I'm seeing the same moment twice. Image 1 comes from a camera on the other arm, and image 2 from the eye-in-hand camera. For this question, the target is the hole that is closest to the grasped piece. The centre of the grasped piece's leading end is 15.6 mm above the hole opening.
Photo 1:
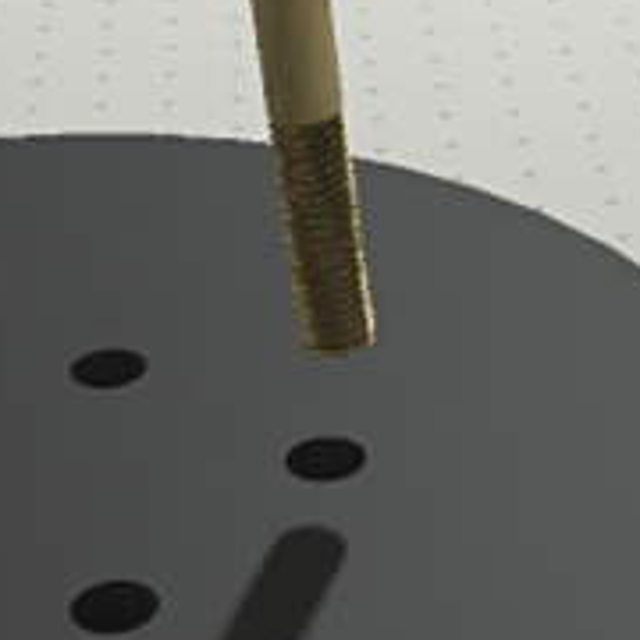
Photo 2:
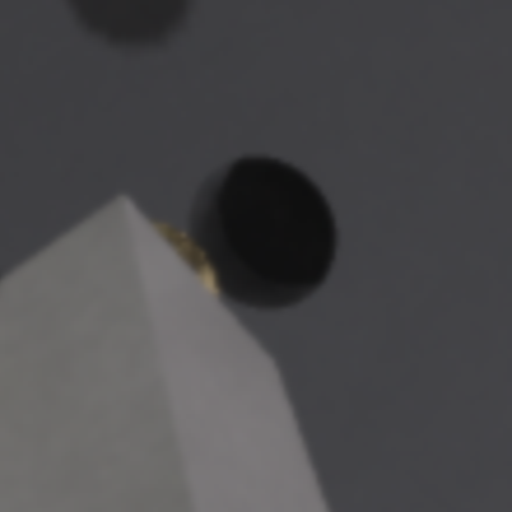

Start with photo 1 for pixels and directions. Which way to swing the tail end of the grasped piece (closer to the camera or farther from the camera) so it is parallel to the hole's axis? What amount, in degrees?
Closer, 1°
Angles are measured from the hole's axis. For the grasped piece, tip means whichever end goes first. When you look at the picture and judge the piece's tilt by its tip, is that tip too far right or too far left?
The tip is too far right.
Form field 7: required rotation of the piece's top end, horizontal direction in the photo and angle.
Right, 4°
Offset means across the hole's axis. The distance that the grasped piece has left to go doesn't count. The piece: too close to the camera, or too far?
Too close
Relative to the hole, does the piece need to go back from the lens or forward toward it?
Back from the lens, 1 mm.
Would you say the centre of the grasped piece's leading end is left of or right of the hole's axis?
Right
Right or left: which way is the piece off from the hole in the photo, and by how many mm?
Right, 2 mm
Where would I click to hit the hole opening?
[325, 458]
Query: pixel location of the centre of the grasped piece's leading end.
[337, 340]
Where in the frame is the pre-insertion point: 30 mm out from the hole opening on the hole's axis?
[309, 215]
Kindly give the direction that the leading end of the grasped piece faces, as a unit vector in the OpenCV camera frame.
[0.10, 0.82, 0.56]
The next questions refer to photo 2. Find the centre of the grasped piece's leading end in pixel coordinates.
[149, 289]
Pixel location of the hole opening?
[261, 232]
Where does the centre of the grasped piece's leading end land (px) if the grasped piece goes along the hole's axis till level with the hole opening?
[225, 237]
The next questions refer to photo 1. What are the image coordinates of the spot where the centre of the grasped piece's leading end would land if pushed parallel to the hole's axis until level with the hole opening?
[344, 462]
